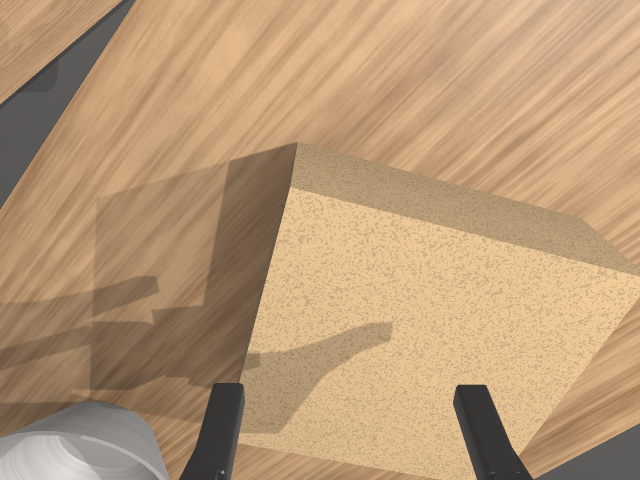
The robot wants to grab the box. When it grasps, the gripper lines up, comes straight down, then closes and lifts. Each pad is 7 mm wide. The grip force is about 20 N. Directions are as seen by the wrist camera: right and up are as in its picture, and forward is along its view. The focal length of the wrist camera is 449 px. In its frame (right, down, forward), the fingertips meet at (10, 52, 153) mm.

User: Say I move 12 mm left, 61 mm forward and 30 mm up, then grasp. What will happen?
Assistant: A finger hits the box on the way in.

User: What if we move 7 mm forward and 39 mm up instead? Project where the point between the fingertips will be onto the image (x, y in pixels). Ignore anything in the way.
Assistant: (348, 278)

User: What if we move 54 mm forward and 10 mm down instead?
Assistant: (341, 374)
